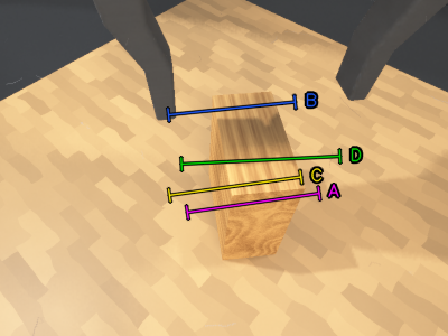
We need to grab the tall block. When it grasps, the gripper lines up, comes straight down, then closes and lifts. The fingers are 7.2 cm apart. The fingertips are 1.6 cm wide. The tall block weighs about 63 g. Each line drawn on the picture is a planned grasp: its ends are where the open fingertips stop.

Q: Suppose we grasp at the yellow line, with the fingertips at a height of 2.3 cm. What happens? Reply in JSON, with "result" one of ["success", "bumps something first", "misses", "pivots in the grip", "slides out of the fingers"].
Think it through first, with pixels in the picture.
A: Open fingertips: (169, 195) and (300, 177)
Way in: clear.
The fingers overlap it by 4.3 cm from their tips.
Width at the pads: 2.8 cm
Once gripped, the pads press on it head-on.
Weight: about 63 g
Center of mass: (245, 179), 0.3 cm horizontally from the middle of where it's gripped
The pads can hold that.
Answer: {"result": "success"}
